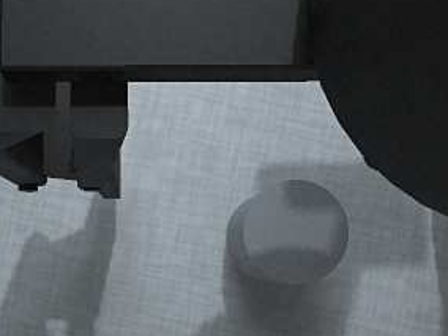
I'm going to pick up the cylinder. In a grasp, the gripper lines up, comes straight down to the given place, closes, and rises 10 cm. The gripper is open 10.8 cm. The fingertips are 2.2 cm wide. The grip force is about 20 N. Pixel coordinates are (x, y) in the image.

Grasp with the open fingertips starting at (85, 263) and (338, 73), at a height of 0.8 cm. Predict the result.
The fingers miss it, and close on air.
